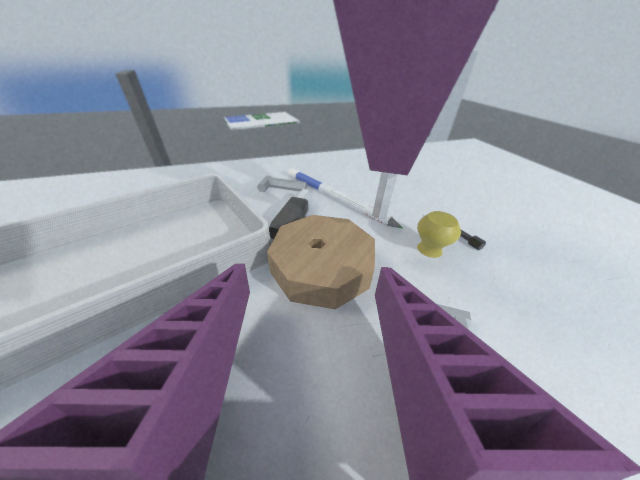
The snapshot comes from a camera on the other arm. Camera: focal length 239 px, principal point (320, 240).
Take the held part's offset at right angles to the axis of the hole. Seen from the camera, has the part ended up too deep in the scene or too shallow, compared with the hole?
Too deep
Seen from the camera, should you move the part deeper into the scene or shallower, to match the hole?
Shallower
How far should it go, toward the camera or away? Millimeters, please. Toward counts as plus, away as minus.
+12.1 mm
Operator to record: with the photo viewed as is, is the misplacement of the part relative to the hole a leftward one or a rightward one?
Rightward
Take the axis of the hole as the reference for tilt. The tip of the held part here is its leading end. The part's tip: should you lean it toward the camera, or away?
away
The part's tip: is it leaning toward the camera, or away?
toward
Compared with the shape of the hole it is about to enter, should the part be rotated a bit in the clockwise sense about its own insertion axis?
Yes
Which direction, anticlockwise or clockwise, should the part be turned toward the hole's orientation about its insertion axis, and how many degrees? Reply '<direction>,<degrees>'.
clockwise,13
